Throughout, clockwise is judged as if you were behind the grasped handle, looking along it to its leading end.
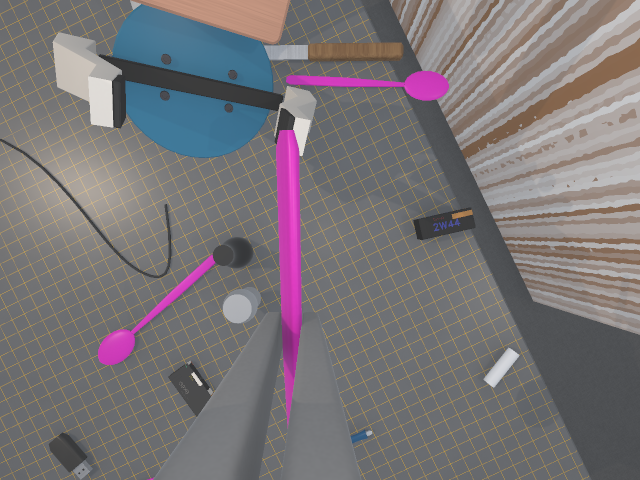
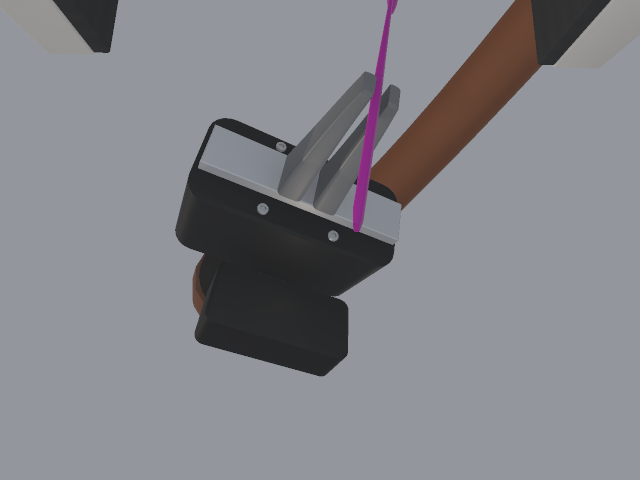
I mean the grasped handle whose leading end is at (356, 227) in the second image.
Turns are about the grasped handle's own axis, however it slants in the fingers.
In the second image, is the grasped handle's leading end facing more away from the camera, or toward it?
Toward
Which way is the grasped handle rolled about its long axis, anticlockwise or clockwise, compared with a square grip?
Clockwise
